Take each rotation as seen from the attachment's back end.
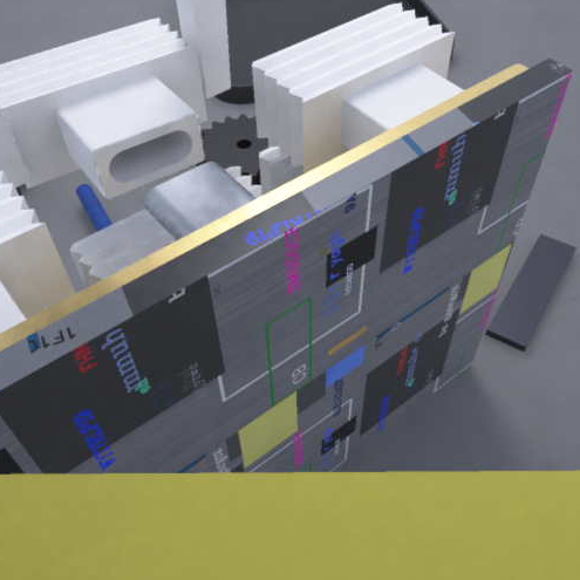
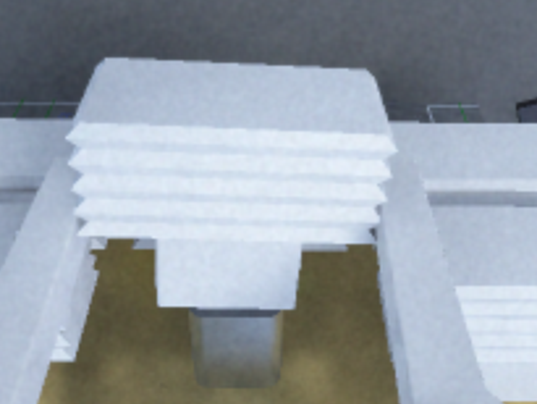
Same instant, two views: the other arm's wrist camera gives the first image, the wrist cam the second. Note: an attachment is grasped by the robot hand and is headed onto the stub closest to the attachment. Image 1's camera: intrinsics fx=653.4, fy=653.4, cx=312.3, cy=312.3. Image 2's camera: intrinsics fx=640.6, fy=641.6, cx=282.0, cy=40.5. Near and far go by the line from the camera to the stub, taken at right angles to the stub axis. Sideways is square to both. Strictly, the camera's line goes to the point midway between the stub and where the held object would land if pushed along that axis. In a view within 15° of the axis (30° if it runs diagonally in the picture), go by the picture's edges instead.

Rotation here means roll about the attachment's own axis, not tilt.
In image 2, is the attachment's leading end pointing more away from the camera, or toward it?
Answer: away
